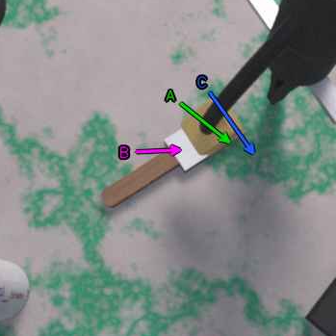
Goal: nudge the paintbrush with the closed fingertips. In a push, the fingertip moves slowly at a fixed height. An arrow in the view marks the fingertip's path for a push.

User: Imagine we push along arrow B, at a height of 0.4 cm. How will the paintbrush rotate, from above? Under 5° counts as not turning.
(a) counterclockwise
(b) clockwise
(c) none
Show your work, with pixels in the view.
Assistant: The push goes from (136, 151) to (179, 149).
In the view, it goes mostly right.
The center of mass is at (178, 154).
The push's line passes through the center of mass.
Pushing right, through the center of mass, slides it with almost no turn.
Answer: c
